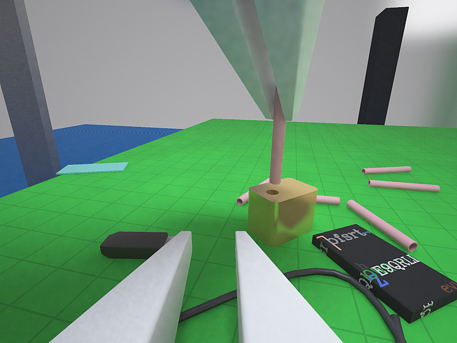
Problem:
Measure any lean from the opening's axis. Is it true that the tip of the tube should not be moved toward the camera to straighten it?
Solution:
No
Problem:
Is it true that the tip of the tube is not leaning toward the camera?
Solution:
Yes
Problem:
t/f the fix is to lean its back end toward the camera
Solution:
false
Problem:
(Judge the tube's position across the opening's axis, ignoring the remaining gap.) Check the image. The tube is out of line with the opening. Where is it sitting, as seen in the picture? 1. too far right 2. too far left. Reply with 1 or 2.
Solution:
1
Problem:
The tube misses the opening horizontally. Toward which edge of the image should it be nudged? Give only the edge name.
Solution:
left
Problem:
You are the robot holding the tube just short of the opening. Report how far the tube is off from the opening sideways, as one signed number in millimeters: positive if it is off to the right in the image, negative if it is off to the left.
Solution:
+1.2 mm
